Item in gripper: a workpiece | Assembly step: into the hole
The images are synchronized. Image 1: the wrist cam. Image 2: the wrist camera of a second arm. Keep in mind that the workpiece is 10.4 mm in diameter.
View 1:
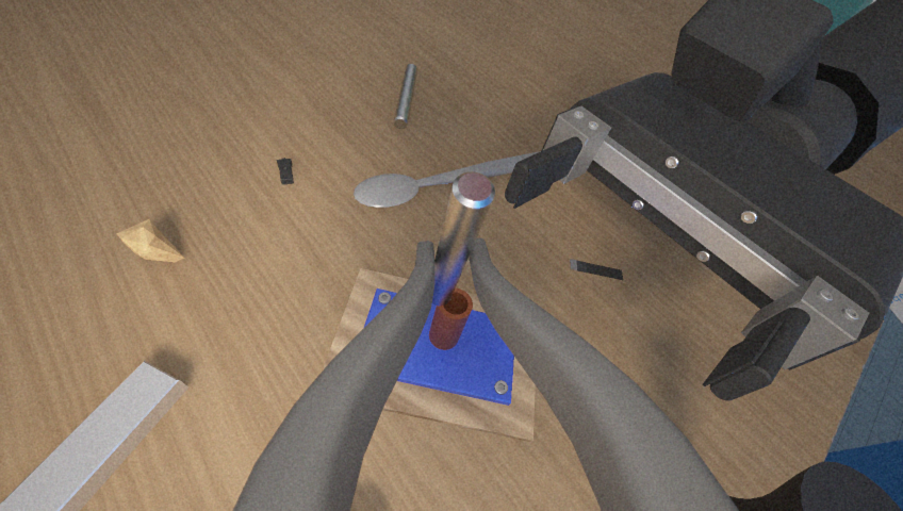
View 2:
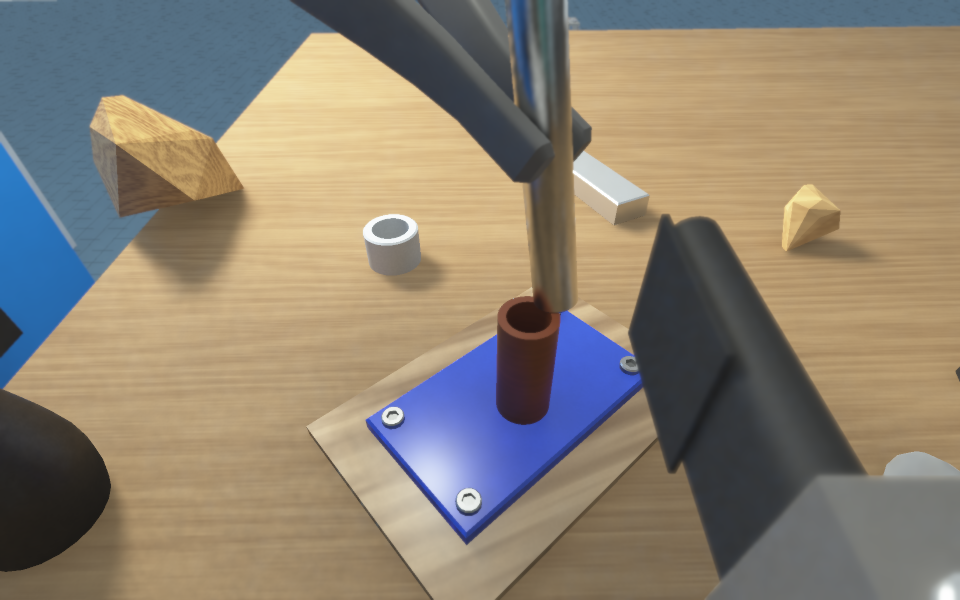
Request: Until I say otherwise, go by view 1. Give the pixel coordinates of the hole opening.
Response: [455, 303]

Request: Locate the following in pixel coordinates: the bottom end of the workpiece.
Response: [439, 294]

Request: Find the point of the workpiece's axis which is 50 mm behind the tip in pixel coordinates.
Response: [457, 238]

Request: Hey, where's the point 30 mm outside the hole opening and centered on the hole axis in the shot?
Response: [469, 262]

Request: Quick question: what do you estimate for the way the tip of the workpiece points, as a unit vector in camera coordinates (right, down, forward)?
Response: [-0.14, 0.42, 0.90]

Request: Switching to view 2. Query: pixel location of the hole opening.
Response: [528, 316]

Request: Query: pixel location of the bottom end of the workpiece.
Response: [555, 303]

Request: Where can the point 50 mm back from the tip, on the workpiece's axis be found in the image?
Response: [541, 77]

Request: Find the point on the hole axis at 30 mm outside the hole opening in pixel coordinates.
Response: [537, 204]

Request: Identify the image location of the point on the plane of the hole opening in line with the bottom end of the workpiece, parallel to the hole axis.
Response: [555, 306]

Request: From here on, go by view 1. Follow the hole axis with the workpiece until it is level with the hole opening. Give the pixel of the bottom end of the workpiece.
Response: [438, 295]

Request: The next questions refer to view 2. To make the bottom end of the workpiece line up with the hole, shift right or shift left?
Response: Left

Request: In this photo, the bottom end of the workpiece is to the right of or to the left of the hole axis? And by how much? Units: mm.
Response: Right, 5.9 mm

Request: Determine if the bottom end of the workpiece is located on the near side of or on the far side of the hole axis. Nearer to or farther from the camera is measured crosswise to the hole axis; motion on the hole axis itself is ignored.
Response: Far side

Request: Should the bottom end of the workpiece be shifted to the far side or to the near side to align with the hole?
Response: Near side

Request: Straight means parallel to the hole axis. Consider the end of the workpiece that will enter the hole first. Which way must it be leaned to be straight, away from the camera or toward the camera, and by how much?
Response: Away from the camera, 6°

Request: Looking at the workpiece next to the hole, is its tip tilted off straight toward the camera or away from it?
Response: Its tip is tilted off toward the camera.

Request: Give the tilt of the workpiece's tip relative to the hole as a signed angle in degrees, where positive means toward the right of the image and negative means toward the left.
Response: +8°

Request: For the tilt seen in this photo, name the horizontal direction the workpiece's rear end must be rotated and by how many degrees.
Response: Right, 8°

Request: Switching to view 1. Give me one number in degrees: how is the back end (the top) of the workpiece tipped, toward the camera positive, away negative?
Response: +10°

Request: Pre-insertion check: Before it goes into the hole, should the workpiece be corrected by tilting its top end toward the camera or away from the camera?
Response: Its top end should be tilted 10° away from the camera.
